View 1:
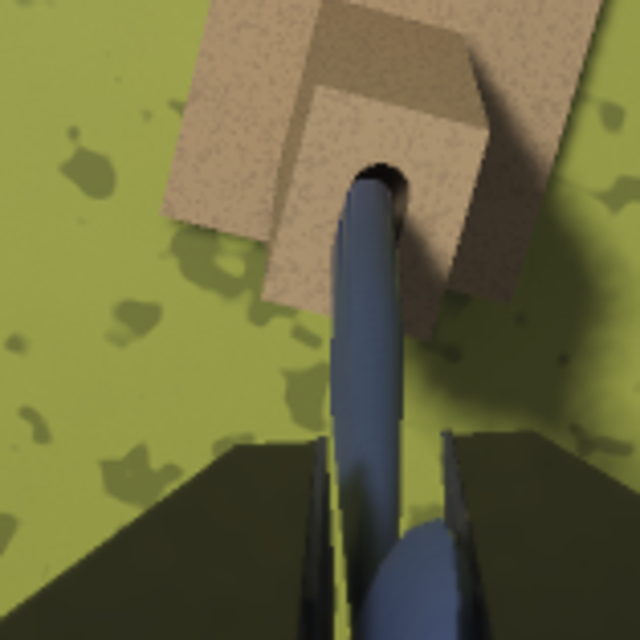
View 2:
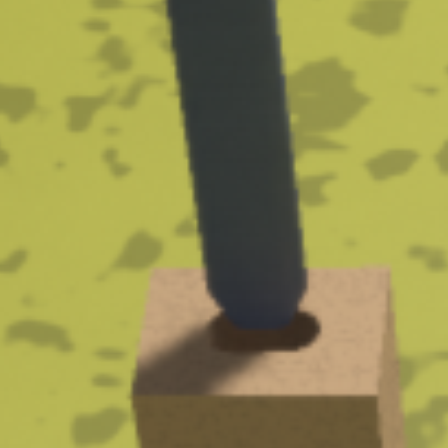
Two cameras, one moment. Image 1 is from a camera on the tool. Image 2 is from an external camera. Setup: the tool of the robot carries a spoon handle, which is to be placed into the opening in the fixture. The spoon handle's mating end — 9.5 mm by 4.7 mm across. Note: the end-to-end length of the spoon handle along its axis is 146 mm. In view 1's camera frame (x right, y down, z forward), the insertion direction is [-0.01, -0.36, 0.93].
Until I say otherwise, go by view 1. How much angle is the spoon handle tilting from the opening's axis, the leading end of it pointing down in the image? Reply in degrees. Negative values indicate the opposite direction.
0

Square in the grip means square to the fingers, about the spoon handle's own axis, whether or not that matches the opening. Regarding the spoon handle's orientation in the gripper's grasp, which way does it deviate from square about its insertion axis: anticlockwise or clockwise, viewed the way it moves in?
Clockwise

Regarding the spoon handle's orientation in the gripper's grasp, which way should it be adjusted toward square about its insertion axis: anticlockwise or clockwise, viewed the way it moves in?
Anticlockwise

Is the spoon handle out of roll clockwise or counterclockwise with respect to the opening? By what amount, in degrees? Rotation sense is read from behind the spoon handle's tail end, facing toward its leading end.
0 deg
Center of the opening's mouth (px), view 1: (374,216)
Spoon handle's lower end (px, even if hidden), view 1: (362,214)
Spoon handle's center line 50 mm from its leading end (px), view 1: (366,361)
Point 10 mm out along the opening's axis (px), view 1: (375,240)
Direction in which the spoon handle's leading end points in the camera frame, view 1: [-0.01, -0.36, 0.93]
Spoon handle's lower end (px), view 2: (261,318)
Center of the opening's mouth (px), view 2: (262,330)
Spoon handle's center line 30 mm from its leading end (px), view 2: (227,56)
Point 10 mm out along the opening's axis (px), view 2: (251,247)
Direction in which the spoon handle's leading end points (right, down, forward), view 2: [0.06, 0.65, 0.75]
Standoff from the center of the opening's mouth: 0.4 mm
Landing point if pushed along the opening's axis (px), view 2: (262,321)
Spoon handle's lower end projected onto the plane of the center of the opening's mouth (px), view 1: (362,214)

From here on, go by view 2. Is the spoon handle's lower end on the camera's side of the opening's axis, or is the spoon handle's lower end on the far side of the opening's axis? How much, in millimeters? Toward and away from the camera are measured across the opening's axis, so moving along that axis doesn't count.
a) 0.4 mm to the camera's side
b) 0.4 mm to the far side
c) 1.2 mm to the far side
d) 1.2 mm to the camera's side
c

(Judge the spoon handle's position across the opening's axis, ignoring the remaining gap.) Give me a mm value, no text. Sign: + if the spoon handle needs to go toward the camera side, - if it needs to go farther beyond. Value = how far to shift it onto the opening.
1.2
